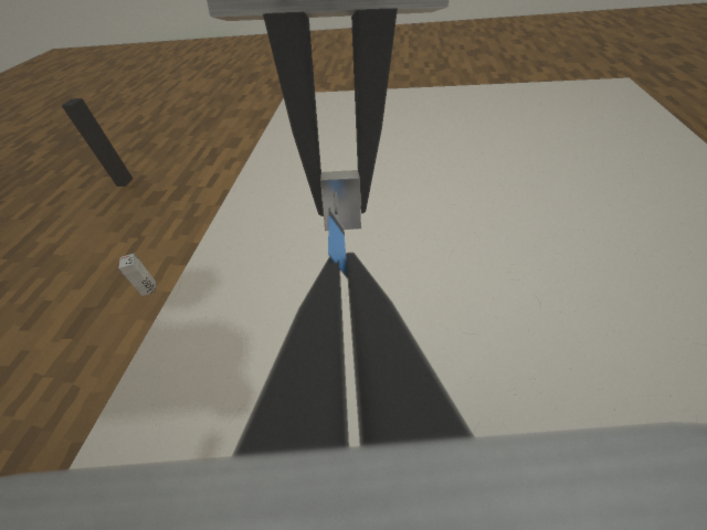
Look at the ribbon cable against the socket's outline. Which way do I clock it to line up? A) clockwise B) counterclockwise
A
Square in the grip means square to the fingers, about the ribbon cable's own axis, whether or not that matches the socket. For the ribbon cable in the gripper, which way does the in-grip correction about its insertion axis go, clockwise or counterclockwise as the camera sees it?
clockwise
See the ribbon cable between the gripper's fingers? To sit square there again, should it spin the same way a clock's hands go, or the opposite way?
It should spin the same way as a clock's hands, by 31°.
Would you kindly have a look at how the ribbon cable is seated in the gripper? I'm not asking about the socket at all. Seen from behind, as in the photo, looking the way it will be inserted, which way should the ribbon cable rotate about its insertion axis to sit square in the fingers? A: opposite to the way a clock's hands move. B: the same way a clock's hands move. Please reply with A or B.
B
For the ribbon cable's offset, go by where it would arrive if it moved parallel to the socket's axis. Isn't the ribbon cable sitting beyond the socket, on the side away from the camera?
Yes
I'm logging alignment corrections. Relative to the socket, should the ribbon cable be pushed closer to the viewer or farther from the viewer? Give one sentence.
It should be pushed closer to the viewer.
